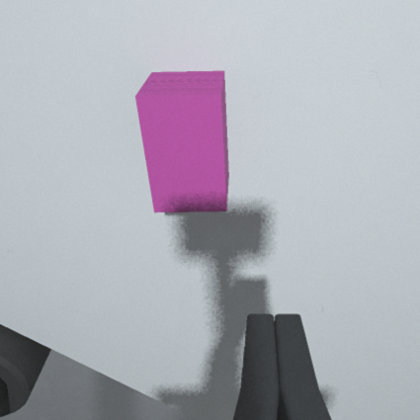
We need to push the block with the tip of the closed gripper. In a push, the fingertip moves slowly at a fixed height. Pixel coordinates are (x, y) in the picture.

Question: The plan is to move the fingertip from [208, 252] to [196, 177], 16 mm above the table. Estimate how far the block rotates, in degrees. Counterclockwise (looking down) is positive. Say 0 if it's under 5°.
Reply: 0
